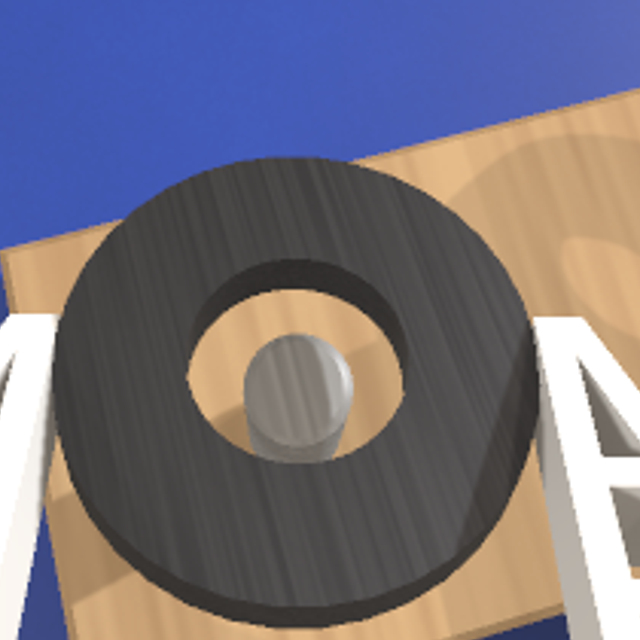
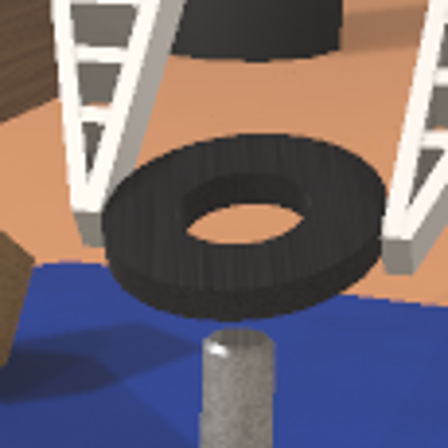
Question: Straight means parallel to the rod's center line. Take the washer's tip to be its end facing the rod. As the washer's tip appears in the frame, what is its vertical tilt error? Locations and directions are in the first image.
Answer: Tip tilted down
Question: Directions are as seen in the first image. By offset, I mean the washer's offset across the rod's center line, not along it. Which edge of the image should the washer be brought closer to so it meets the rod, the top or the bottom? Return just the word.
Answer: top
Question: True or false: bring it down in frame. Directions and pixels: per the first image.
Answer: False
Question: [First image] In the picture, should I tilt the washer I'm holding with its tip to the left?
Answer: No
